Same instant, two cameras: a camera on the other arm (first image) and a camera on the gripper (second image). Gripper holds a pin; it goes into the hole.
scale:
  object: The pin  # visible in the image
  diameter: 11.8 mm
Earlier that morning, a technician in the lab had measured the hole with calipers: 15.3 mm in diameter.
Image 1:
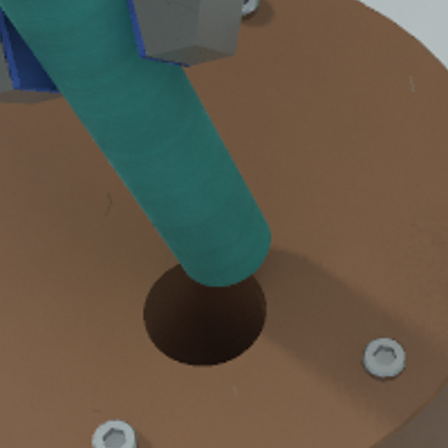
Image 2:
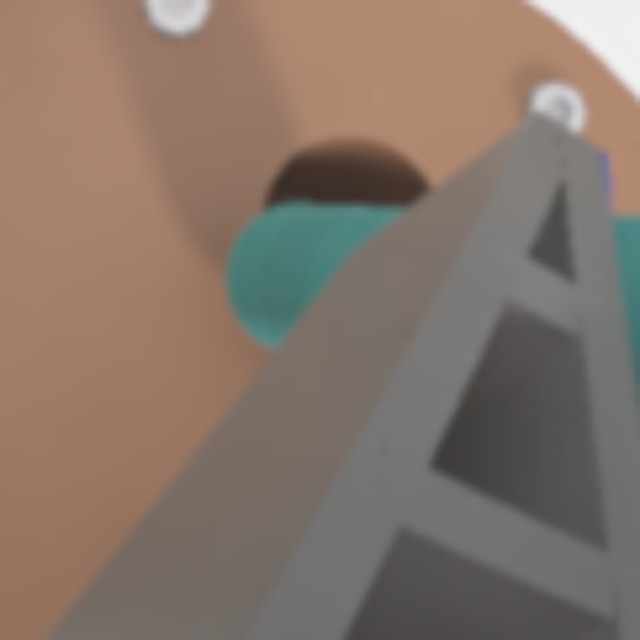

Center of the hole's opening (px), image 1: x=205, y=310
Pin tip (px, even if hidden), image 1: x=229, y=251
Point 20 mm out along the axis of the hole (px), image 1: x=189, y=224
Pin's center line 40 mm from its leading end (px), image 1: x=102, y=47
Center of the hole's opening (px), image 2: x=353, y=227
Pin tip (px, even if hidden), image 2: x=286, y=277
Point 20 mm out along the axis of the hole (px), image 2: x=428, y=199
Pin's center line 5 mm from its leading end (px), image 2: x=314, y=280
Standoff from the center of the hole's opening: 2.5 mm
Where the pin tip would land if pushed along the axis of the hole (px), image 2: x=279, y=279
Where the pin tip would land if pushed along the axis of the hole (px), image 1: x=230, y=261

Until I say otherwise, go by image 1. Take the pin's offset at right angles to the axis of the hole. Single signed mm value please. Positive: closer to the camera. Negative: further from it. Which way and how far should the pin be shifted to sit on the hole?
6.4

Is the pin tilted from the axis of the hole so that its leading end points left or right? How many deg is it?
Right, 14°

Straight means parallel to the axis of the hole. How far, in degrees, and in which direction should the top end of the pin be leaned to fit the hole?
14° to the right
